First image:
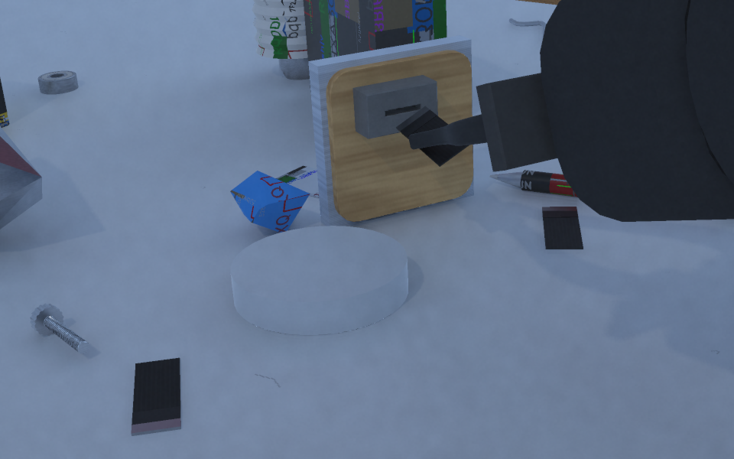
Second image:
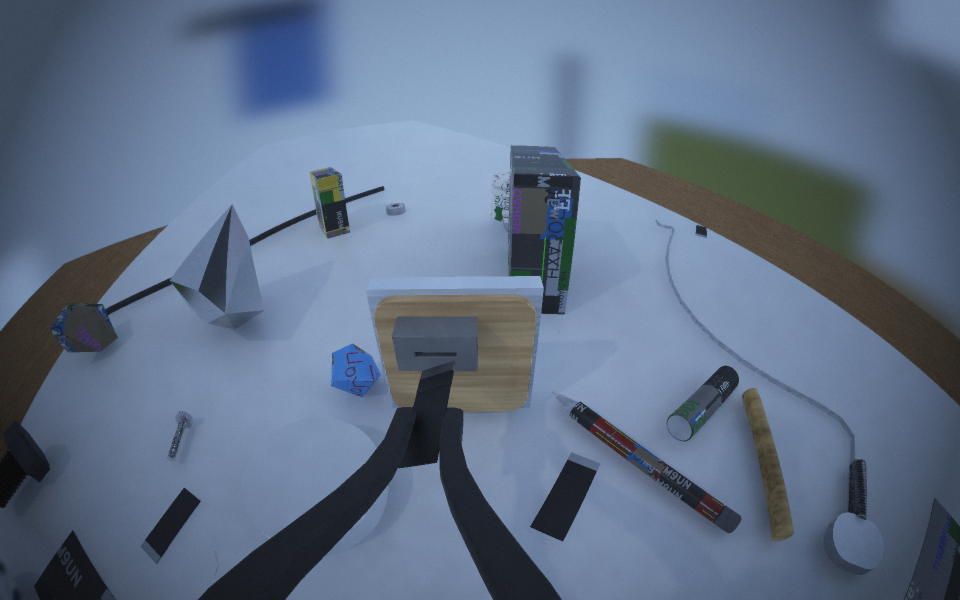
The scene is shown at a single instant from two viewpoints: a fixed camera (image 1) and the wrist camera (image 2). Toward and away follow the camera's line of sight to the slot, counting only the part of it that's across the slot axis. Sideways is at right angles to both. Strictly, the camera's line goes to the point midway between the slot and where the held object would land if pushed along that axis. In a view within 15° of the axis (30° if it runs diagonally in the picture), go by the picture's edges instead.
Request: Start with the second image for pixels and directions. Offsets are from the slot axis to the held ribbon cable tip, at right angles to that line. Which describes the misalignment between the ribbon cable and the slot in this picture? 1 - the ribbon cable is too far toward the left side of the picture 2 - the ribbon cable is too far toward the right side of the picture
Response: 2

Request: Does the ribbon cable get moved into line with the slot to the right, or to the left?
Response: left

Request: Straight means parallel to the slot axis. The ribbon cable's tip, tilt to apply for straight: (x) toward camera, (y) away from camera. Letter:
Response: y

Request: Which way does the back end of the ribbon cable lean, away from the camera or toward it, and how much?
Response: Away from the camera, 4 degrees.

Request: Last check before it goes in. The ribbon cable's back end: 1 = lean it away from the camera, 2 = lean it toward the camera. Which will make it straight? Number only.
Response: 2

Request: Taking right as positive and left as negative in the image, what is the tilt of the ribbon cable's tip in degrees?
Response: 4°

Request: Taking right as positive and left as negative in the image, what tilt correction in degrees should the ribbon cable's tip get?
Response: -4°

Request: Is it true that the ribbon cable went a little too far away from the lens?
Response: Yes

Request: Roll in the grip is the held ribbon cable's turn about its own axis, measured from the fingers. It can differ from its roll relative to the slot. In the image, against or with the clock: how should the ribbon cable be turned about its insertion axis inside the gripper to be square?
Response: with the clock

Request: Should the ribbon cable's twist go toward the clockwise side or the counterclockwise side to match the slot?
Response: clockwise
